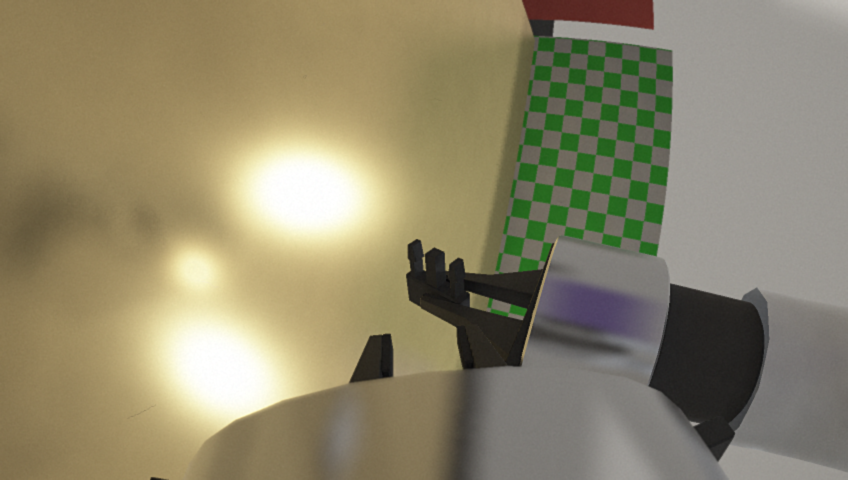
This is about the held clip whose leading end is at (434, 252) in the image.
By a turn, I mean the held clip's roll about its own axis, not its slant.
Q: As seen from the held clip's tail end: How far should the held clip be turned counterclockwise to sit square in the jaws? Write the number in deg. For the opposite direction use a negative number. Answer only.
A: -16

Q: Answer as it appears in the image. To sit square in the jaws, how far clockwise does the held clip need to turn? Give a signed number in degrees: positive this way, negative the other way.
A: -16

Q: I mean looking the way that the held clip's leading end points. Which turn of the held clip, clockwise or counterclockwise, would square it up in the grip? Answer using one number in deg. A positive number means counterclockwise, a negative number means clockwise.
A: -16

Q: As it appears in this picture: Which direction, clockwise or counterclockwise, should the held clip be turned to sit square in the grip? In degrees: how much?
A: 16 degrees counterclockwise
